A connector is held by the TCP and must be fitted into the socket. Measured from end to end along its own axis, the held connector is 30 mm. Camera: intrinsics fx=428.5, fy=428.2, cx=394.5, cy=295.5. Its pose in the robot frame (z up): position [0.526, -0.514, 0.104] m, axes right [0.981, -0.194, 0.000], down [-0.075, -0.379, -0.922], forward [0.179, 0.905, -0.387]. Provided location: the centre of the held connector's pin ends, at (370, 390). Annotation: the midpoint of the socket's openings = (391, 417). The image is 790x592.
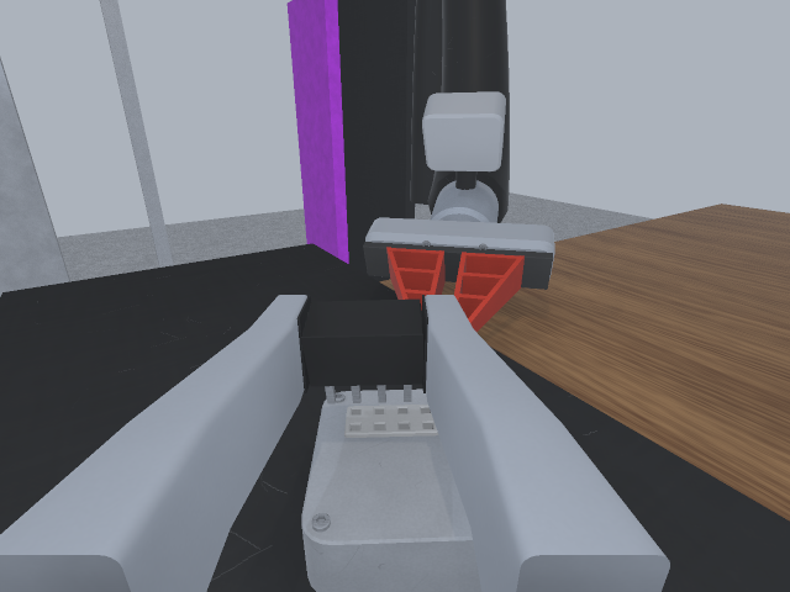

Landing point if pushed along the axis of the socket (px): (371, 419)
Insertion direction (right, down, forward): [0.00, 0.92, 0.39]
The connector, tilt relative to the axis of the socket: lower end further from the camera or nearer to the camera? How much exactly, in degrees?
Further, 11°
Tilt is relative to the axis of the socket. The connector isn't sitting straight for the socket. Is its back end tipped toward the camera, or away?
Toward
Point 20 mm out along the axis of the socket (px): (391, 366)
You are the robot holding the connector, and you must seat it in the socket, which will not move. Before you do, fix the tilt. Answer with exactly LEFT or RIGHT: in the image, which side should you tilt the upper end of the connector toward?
RIGHT
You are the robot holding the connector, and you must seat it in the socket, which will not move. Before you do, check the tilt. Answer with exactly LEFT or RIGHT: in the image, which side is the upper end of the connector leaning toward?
LEFT
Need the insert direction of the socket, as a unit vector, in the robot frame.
[0.00, 0.00, -1.00]
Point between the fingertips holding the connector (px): (367, 330)
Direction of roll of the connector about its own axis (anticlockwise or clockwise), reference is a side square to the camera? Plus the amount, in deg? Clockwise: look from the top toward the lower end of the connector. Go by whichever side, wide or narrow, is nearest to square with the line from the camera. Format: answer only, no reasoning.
Clockwise, 6°
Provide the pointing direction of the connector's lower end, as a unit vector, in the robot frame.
[0.07, 0.19, -0.98]
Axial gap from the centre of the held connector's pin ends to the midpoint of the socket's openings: 11 mm
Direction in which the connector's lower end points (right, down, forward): [0.03, 0.83, 0.56]
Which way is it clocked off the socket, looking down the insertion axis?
Clockwise
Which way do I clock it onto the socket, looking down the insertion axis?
Counterclockwise
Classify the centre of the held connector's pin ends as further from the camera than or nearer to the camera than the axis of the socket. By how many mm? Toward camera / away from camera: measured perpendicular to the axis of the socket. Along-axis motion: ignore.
0 mm
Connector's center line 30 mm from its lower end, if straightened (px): (368, 306)
